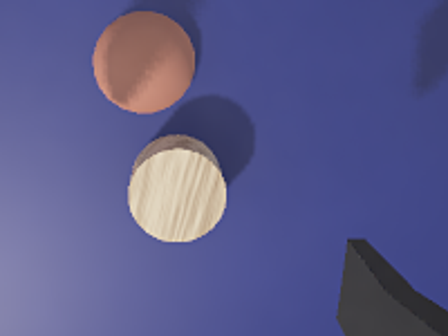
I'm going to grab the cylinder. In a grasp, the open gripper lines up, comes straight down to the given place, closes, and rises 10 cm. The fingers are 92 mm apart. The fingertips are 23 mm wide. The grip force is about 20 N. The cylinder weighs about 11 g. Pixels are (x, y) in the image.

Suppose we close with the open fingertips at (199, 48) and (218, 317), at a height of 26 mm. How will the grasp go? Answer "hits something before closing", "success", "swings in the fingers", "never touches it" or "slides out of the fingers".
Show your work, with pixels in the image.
Way in: clear.
Between the pads: nothing. They close 4 mm short of it.
Answer: never touches it
